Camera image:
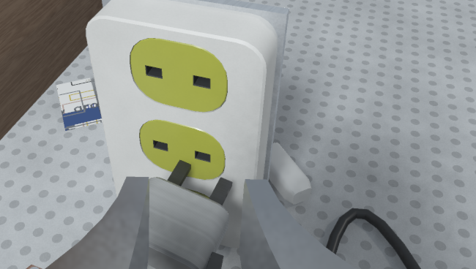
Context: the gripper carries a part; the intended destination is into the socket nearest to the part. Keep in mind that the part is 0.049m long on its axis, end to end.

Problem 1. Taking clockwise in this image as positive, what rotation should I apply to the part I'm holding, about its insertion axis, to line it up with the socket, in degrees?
-5°
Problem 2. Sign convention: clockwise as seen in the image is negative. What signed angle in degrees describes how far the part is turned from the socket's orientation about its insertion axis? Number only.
-5
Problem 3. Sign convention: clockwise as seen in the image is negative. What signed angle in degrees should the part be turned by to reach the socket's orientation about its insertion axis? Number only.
5
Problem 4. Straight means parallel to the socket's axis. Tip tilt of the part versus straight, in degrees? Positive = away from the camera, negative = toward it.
-10°
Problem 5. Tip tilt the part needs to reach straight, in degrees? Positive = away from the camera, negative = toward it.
+10°
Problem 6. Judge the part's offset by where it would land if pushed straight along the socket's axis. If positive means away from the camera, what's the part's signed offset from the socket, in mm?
+3.9 mm
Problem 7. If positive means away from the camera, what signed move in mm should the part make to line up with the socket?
-3.9 mm
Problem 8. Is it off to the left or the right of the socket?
right
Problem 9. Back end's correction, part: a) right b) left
a
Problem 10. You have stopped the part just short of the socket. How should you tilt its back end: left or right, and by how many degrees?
Right, 3°
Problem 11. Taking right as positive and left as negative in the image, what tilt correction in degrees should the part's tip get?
-3°
